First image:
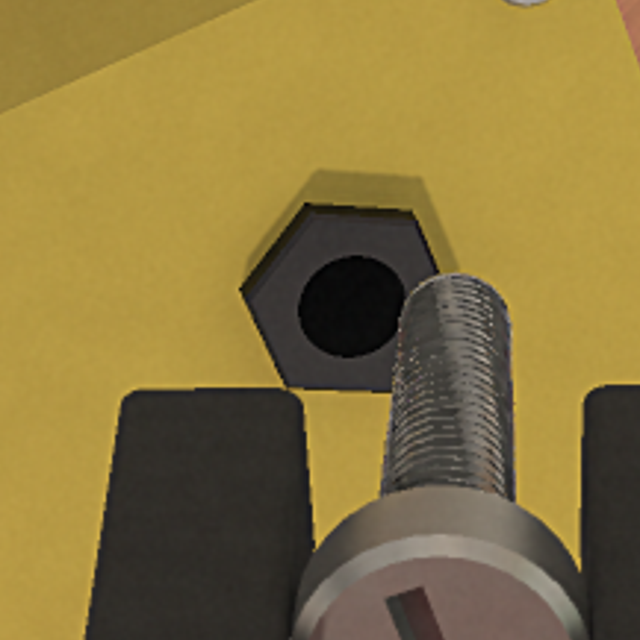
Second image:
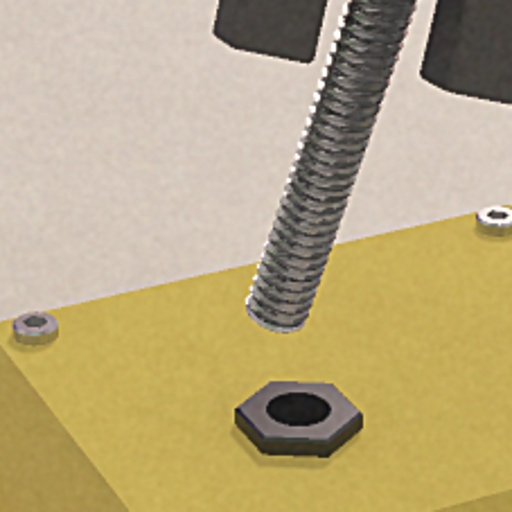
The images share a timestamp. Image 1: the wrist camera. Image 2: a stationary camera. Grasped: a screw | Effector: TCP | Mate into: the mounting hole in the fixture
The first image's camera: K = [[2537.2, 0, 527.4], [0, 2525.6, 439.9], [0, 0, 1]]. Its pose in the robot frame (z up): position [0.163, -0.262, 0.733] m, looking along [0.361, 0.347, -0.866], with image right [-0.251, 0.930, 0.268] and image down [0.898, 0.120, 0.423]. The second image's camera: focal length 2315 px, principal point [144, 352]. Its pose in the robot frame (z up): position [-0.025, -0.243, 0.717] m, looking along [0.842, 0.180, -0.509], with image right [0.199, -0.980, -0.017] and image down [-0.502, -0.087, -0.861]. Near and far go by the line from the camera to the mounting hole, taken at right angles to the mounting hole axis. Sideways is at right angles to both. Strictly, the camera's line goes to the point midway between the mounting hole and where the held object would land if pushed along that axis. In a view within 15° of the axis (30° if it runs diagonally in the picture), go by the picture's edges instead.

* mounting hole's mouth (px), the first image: [352, 307]
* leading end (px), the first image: [455, 323]
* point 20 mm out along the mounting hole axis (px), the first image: [412, 415]
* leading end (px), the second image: [275, 316]
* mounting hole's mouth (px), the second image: [298, 409]
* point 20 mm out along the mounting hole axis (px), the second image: [301, 273]
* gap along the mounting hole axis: 17 mm
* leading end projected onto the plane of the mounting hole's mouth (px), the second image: [273, 432]
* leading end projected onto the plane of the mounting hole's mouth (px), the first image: [400, 237]

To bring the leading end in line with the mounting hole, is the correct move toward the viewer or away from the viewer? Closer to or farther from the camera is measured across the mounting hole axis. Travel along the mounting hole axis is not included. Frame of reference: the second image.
away

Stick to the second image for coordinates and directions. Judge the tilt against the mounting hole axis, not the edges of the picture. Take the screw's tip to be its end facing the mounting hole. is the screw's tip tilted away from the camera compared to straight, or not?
yes

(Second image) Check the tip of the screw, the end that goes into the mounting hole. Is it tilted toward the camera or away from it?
Away from it

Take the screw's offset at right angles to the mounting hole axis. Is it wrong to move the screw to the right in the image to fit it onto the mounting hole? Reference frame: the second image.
No

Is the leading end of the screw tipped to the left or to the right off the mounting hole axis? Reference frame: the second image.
left
